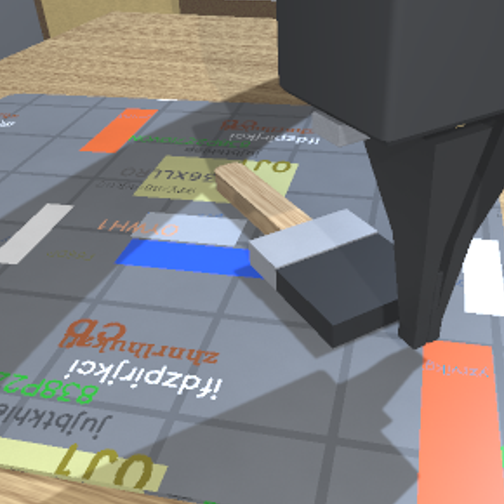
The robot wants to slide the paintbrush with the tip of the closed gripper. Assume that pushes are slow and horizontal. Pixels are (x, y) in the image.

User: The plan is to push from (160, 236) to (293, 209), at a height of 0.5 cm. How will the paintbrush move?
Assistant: It slides, and turns clockwise by about 20° (seen from above).
